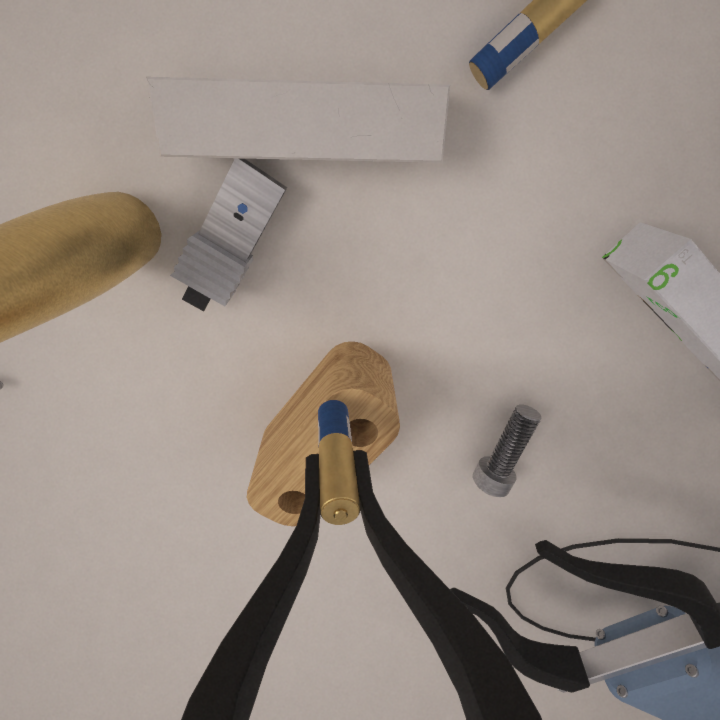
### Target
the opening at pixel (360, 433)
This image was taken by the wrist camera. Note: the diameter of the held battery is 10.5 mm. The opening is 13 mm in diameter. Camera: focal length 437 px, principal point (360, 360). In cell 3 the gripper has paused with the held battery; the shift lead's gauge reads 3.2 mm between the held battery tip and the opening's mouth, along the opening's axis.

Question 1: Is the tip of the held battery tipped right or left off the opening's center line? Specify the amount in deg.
left, 5°
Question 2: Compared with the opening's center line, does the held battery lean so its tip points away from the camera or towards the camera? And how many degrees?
towards, 2°
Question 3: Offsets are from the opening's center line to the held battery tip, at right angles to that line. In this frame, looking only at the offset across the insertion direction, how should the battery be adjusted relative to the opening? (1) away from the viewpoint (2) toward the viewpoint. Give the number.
1
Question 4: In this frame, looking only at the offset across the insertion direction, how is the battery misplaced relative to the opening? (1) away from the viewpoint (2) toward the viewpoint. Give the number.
2
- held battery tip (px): (332, 411)
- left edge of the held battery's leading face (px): (318, 412)
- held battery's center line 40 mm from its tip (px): (339, 500)
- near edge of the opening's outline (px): (360, 418)
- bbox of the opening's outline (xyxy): [342, 418, 378, 446]
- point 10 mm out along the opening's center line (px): (361, 450)
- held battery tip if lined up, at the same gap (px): (360, 438)
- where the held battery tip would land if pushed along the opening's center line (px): (333, 406)
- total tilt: 5°
